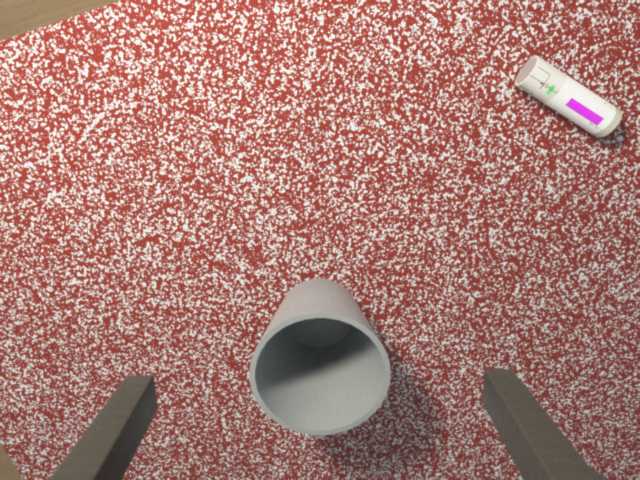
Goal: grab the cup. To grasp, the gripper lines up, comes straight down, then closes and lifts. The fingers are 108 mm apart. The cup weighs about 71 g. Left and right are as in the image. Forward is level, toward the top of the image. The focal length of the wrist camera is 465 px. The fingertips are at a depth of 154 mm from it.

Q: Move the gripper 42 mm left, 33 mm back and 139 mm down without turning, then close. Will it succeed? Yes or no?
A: No

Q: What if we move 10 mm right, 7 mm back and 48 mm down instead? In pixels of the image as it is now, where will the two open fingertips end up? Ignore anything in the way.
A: (217, 338) and (465, 334)

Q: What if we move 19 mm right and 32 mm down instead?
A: (231, 342) and (503, 337)
